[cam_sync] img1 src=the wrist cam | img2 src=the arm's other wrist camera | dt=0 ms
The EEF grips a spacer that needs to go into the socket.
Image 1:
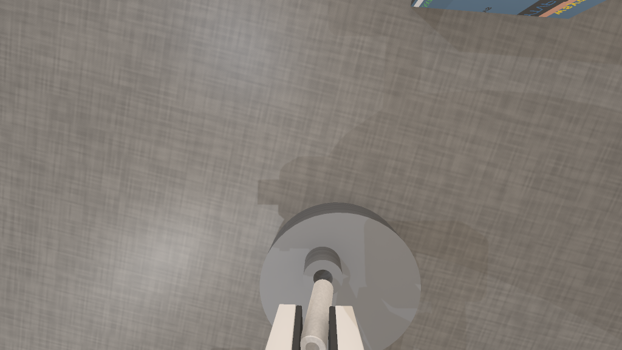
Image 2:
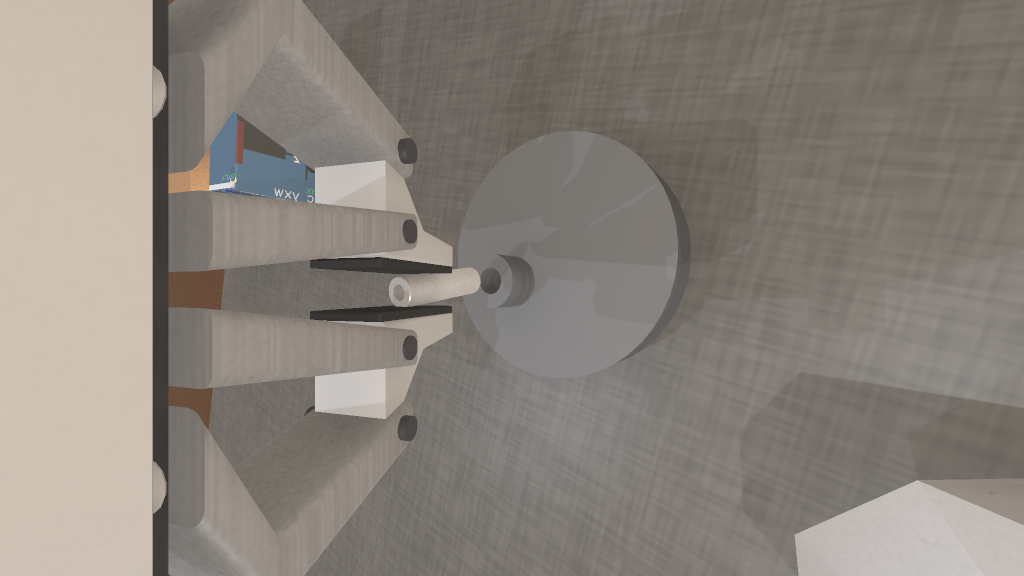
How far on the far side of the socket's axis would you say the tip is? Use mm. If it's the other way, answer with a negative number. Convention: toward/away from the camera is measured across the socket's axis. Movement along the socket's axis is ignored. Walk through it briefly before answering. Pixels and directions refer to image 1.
Image 1: tip at (323, 288), socket at (323, 278)
Image 2: tip at (470, 280), socket at (490, 280)
Let g be the gap along the axis, d the offset away from image 1's camera, and s the offset to the right in image 1
s ≈ 0.0 mm
In image 1 it looks 3.5 mm out along the axis: 0.53 g + 0.85 d = 3.5
In image 2 it looks 5.9 mm out along the axis: 0.61 g - 0.79 d + 0.06 s = 5.9
Solving: g = 8.3 mm, d = -1.1 mm
Answer: -1.1
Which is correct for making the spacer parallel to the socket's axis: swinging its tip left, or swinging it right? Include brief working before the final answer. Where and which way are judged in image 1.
Tip at (323, 288)
20 mm back along its center line: (315, 329)
If it were straight, that would be at (324, 329)
The difference has a component of 8.7 px left
At about 3.33 px/mm, that's 8.7 / 3.33 = 2.6 mm
Its rear end leans asin(2.6 / 20) = 7° that way, so its tip points right
Answer: left
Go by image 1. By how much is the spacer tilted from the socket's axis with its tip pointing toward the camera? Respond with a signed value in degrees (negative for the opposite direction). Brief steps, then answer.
Tip at (323, 288)
20 mm back along its center line: (315, 329)
If it were straight, that would be at (324, 329)
The difference has a component of 0.7 px away from the camera
At about 2.98 px/mm, that's 0.7 / 2.98 = 0.2 mm
Its rear end leans asin(0.2 / 20) = 1° that way, so its tip points toward the camera
Answer: +1
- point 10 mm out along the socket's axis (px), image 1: (323, 293)
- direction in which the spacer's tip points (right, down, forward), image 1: [0.17, -0.16, 0.97]
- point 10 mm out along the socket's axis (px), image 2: (469, 280)
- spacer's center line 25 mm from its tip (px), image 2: (403, 291)
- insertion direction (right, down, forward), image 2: [0.57, 0.00, 0.82]
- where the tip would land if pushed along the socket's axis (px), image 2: (487, 280)
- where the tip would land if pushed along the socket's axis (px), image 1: (323, 276)
